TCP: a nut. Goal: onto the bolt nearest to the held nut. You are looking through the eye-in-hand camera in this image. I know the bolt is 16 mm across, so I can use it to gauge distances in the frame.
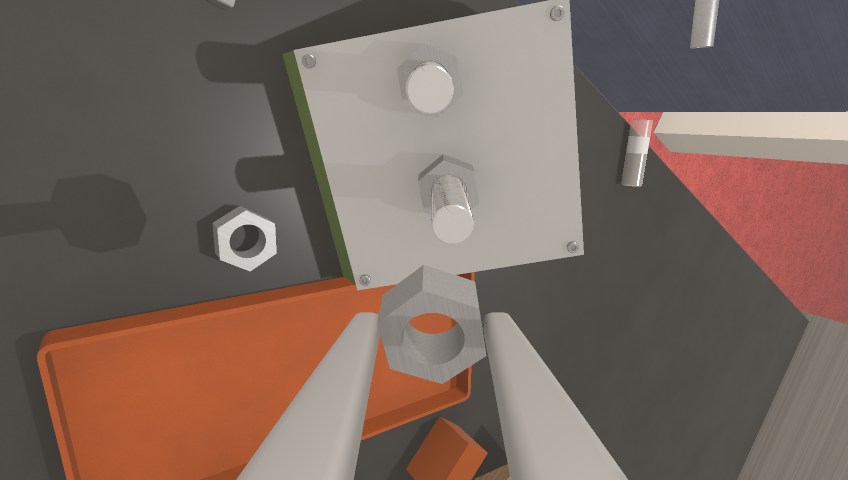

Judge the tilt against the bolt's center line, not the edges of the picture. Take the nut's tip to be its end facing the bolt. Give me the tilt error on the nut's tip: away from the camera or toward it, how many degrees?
Toward the camera, 3°

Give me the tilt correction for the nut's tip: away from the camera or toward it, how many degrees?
Away from the camera, 3°

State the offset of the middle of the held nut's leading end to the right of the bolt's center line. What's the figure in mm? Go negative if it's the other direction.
-7.8

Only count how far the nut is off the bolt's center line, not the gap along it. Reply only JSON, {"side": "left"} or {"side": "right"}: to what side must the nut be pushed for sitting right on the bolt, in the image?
{"side": "right"}

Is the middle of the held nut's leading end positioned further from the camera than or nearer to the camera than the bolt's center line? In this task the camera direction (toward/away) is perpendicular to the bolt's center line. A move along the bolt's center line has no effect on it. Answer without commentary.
Further
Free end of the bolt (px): (452, 225)
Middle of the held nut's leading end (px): (433, 310)
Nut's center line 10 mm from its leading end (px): (432, 331)
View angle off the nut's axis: 33 degrees
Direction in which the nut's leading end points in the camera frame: [0.01, -0.44, 0.90]
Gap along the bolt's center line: 47.0 mm
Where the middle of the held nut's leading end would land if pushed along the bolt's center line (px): (432, 246)
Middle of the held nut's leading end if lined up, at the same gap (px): (459, 283)
